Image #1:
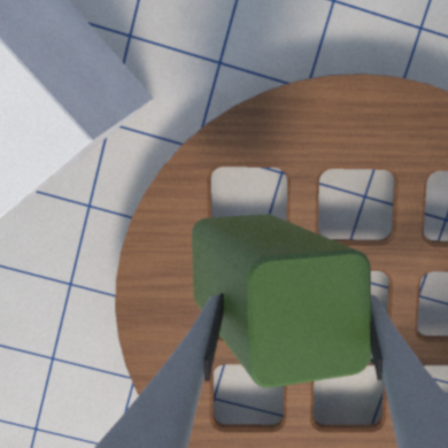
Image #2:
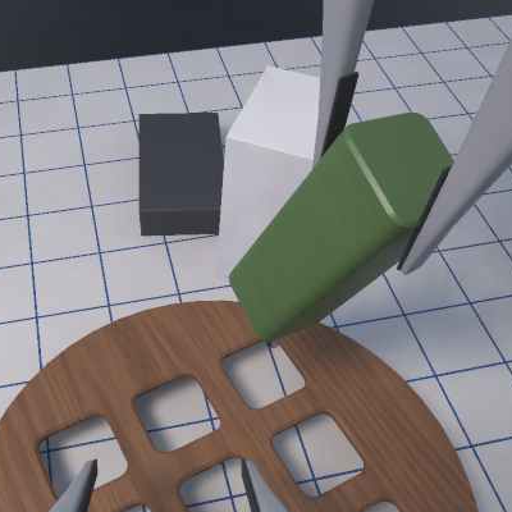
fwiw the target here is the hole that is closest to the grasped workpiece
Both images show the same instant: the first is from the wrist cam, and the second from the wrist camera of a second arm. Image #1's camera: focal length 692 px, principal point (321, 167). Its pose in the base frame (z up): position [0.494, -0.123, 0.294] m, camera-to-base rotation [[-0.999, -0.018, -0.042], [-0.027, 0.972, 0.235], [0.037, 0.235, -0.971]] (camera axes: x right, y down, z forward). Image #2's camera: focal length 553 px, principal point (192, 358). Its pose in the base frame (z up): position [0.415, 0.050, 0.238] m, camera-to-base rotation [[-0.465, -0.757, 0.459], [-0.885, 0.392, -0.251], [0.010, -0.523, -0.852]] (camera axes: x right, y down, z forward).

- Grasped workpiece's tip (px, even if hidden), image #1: (237, 260)
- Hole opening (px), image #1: (248, 205)
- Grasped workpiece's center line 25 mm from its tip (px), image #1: (256, 274)
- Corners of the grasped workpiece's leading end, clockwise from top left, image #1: (193, 221), (276, 215), (278, 297), (196, 306)
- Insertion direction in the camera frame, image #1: [-0.04, -0.24, 0.97]
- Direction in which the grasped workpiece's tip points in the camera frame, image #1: [-0.34, -0.05, 0.94]
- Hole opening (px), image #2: (263, 369)
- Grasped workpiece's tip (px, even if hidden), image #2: (274, 298)
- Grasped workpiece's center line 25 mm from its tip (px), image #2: (307, 265)
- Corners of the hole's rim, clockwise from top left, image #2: (217, 357), (274, 331), (311, 382), (252, 411)
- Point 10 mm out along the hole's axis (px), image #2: (266, 358)
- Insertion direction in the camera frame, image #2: [-0.01, 0.52, 0.85]
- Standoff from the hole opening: 54.6 mm
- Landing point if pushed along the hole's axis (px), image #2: (258, 371)
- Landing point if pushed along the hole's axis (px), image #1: (248, 211)
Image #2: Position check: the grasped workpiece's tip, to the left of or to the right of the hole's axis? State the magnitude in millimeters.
2.3 mm left
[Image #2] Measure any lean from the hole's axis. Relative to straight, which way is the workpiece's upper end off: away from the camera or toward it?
Its upper end is off toward the camera.
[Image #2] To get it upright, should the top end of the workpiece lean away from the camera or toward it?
away
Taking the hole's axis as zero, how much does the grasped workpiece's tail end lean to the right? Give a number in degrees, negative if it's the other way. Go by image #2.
20
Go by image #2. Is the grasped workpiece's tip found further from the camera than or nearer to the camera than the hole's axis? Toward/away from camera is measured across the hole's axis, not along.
Nearer
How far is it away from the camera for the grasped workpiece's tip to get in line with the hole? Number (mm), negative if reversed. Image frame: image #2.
1.8
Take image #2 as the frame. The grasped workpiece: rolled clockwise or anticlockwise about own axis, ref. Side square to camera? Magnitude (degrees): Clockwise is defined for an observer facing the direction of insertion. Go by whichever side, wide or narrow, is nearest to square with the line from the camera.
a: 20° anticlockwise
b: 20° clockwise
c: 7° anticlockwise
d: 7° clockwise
b
